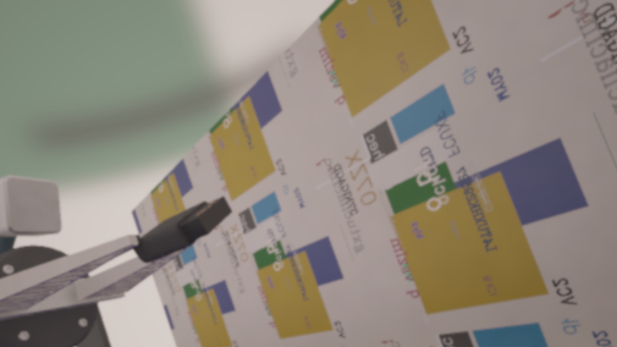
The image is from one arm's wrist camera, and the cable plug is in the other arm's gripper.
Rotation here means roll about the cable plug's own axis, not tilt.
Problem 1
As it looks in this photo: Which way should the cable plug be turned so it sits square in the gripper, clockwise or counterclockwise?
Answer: Clockwise
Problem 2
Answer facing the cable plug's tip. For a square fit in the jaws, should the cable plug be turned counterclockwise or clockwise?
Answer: Clockwise
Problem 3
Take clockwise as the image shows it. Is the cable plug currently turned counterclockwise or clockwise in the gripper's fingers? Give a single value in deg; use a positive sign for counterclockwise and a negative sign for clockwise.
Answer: 27
